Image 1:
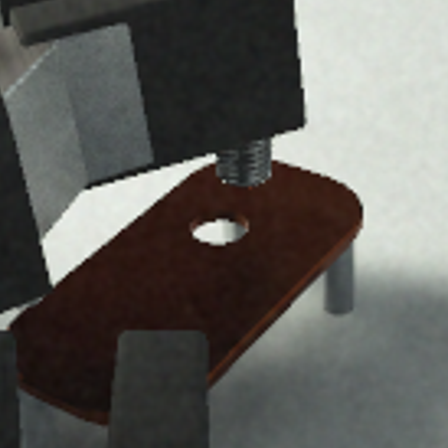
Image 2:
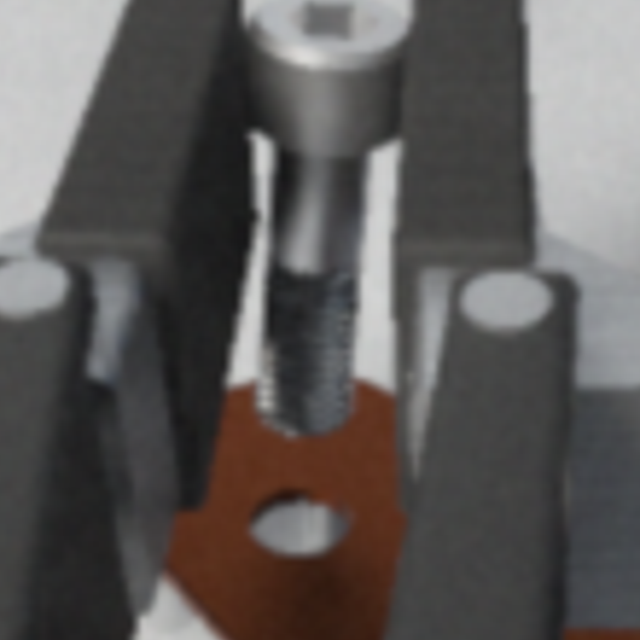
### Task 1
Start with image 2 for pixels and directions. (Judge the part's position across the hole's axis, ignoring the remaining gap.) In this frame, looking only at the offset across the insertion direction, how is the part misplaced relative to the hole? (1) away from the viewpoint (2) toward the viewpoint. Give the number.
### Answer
1
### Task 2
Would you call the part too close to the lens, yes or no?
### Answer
No
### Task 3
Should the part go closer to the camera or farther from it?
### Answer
Closer
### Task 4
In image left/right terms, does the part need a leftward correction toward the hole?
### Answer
Yes
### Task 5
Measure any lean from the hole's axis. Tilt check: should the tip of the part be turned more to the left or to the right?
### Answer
right
